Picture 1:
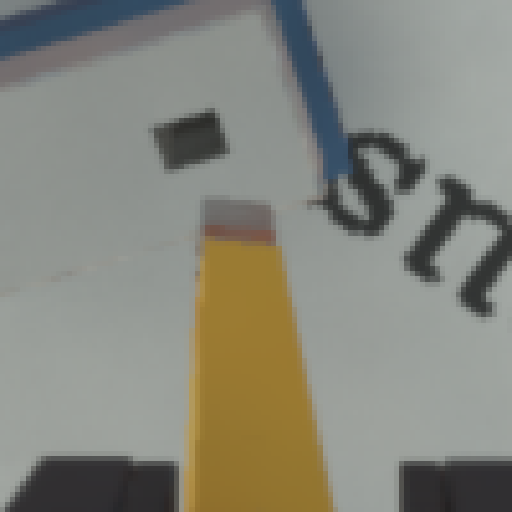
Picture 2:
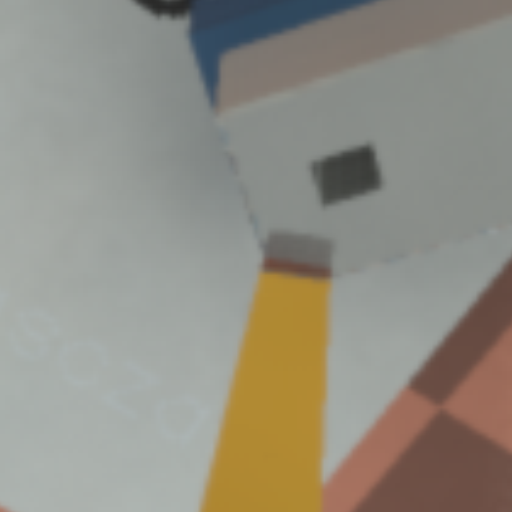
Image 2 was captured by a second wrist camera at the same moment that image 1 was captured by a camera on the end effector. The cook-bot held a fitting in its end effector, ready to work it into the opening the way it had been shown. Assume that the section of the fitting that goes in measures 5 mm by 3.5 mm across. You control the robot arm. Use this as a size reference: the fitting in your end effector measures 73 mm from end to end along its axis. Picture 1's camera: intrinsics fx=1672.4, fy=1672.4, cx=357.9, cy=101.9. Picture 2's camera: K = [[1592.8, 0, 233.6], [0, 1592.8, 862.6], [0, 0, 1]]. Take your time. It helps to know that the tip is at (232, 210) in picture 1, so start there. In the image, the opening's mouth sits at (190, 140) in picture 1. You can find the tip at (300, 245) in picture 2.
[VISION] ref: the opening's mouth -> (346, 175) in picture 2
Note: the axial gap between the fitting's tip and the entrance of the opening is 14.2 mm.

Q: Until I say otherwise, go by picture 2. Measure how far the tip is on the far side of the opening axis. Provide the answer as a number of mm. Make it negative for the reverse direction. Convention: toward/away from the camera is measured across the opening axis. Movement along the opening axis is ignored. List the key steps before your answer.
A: Picture 2: tip at (300, 245), opening at (346, 175)
Picture 1: tip at (232, 210), opening at (190, 140)
Let g be the gap along the axis, d the offset away from picture 2's camera, and s the offset to the right in picture 2
s ≈ -3.7 mm
In picture 2 it looks 4.7 mm out along the axis: 0.42 g + 0.91 d + 0.03 s = 4.7
In picture 1 it looks 4.4 mm out along the axis: 0.27 g - 0.94 d + 0.19 s = 4.4
Solving: g = 14.3 mm, d = -1.3 mm
Answer: -1.3

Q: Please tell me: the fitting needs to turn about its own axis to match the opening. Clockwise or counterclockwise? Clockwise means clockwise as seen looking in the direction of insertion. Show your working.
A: Across its tip, its midline runs from (283, 242) to (316, 247)
Matched to the opening, that would run from (284, 249) to (315, 240)
So it's rolled about 25° clockwise
Answer: Counterclockwise

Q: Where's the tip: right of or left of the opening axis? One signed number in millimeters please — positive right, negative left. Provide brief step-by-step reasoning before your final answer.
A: Tip at (300, 245), opening at (346, 175)
Gap along the axis ≈ 14.2 mm
Pushed straight in, it lands at (302, 160)
Its miss has a component of 44.7 px left
Scale that way ≈ 12.13 px/mm
Offset = 44.7 / 12.13 = 3.7 mm
Answer: -3.7

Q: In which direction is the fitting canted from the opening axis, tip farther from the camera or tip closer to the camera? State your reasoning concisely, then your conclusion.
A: If it were straight, the fitting would be seen about 27° from end-on
It's seen about 23° from end-on
Its back end leans 27 - 23 = 4° closer to the camera, so its tip points farther from the camera
Answer: Farther
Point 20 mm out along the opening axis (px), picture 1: (176, 219)
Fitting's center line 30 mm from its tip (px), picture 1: (246, 419)
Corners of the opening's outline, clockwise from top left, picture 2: (308, 163), (371, 142), (384, 187), (322, 207)
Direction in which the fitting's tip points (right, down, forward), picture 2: [0.09, -0.69, 0.72]
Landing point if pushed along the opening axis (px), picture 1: (237, 155)
